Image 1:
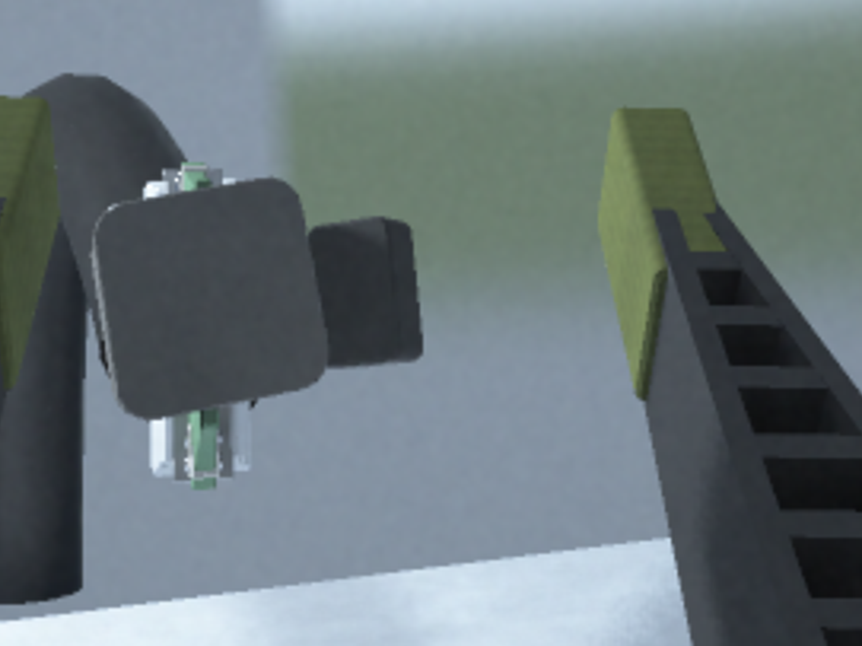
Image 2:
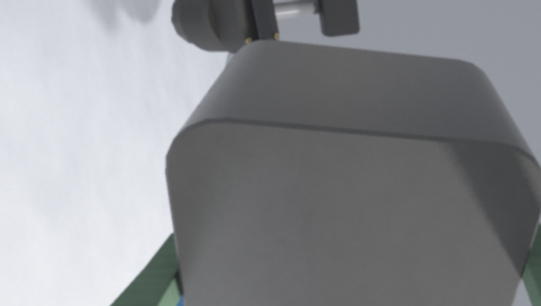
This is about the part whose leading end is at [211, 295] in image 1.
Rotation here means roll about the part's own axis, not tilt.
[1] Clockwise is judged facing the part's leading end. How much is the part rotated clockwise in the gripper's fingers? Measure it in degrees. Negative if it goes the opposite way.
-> -8
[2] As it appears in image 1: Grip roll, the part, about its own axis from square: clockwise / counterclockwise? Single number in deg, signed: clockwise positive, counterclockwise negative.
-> -8
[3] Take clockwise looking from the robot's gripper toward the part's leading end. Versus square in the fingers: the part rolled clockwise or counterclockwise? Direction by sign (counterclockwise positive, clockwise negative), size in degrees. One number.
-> -8
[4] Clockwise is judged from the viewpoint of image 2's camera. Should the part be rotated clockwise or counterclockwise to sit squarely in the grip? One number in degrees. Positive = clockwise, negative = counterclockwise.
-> -8
